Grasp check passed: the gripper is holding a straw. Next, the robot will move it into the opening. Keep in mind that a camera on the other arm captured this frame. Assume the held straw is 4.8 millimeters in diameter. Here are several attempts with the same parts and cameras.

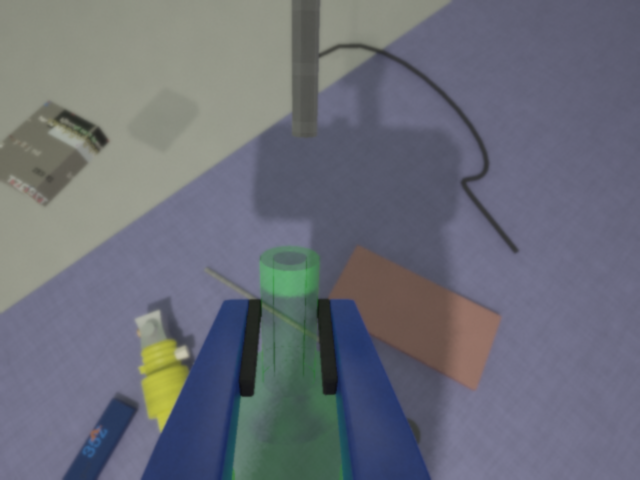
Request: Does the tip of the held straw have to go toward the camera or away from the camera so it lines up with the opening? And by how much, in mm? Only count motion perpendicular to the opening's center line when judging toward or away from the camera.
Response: 2.9 mm toward

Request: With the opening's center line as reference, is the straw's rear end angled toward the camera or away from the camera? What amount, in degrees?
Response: 3 deg toward

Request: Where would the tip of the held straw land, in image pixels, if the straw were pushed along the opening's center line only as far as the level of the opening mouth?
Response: (302, 251)

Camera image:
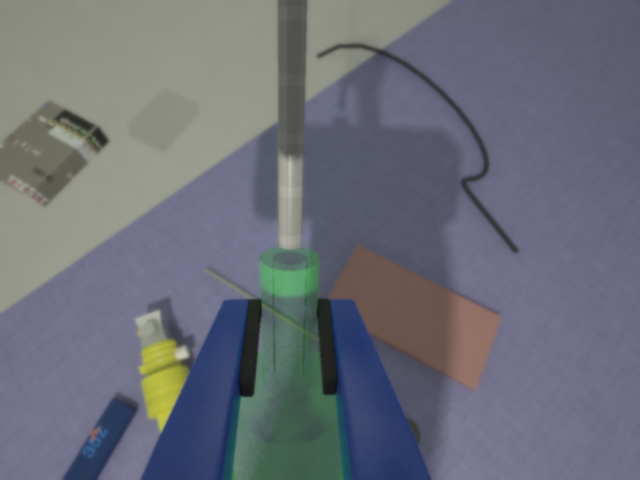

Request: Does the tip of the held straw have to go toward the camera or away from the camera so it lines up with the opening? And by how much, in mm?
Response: 0.0 mm

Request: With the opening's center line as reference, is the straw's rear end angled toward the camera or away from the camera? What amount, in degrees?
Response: 0 deg

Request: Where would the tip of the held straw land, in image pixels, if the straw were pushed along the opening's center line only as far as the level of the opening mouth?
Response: (290, 257)

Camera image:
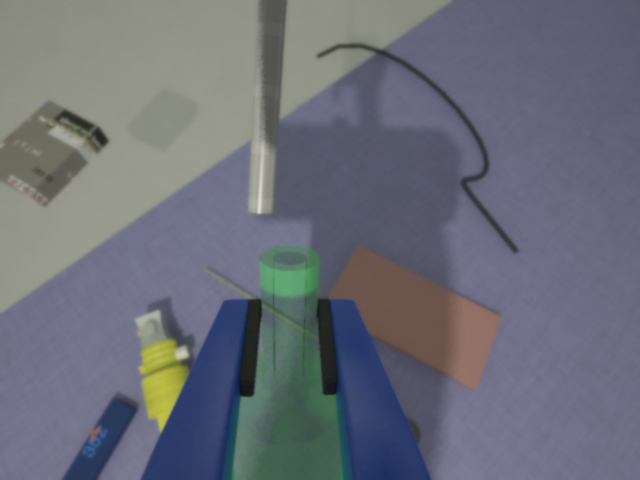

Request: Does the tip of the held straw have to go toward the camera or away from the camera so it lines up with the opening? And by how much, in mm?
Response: 2.4 mm away

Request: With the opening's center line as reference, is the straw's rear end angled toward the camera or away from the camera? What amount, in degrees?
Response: 10 deg away

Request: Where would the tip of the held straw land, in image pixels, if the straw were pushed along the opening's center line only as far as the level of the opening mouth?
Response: (261, 263)

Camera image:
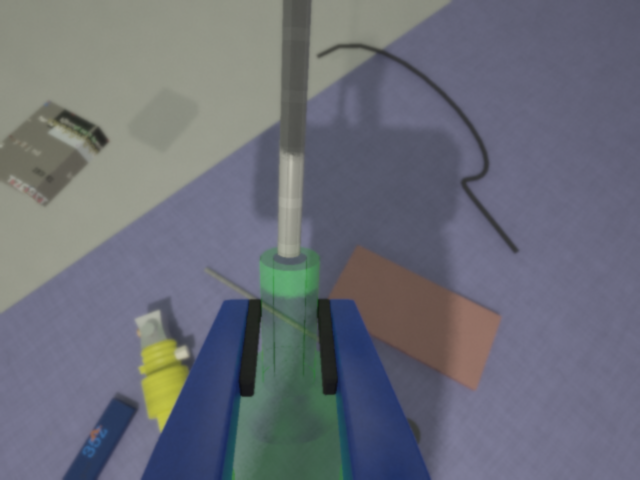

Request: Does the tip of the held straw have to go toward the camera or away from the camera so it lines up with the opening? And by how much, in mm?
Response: 1.9 mm toward

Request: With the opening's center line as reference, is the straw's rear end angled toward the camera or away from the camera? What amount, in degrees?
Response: 0 deg

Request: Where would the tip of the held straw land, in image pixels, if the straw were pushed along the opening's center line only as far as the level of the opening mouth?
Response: (288, 253)

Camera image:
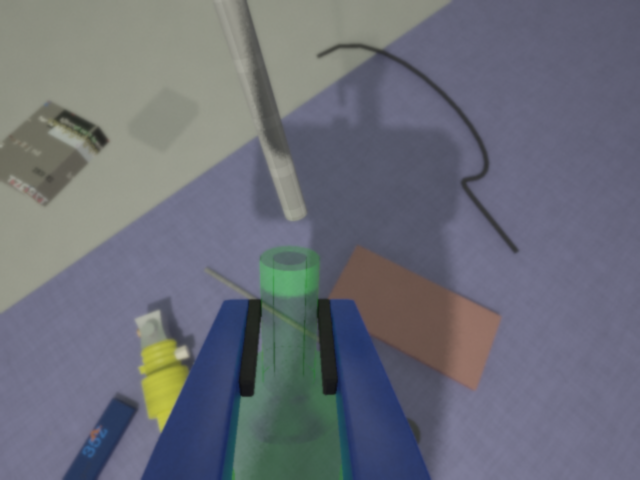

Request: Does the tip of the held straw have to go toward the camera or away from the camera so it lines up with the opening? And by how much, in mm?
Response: 4.6 mm toward

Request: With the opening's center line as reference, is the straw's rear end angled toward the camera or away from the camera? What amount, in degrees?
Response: 18 deg toward

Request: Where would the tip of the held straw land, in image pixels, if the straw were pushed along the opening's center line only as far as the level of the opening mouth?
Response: (295, 248)

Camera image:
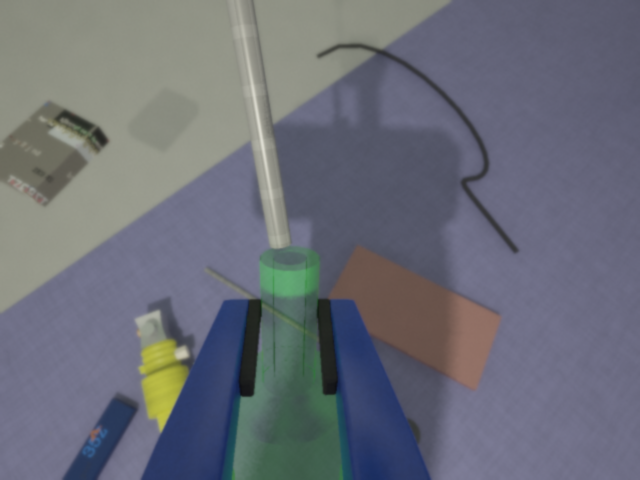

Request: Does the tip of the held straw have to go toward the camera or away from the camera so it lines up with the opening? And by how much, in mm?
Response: 4.3 mm toward

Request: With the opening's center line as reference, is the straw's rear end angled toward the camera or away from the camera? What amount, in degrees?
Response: 3 deg away

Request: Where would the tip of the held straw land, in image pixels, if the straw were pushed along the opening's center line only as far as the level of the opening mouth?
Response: (280, 248)

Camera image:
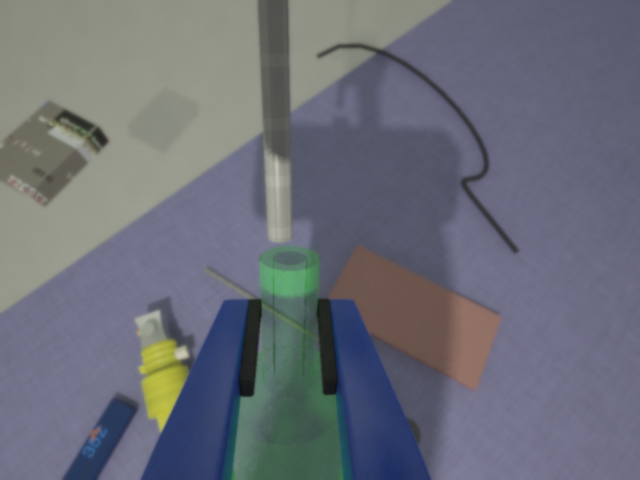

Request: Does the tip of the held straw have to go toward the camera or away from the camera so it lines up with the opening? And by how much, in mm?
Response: 3.0 mm away

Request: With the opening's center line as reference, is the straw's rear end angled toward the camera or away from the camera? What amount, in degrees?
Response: 0 deg

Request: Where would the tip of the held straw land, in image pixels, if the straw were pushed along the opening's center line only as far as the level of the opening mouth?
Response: (280, 263)

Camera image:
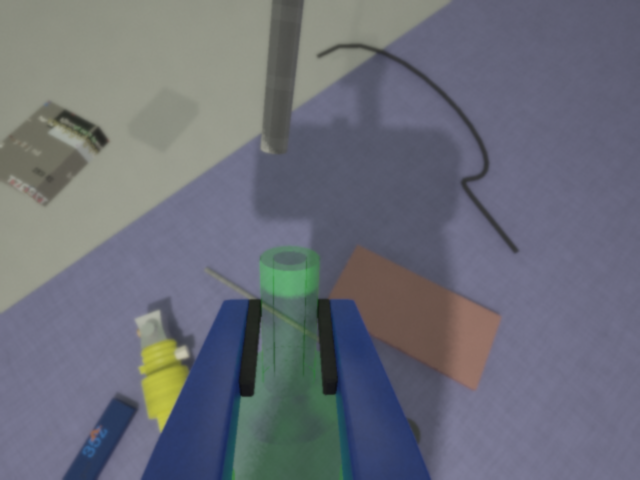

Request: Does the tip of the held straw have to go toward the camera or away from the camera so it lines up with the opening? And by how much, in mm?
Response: 2.1 mm away

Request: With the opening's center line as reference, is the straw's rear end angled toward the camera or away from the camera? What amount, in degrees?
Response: 7 deg toward

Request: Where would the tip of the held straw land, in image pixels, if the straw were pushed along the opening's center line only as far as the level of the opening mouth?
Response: (274, 261)
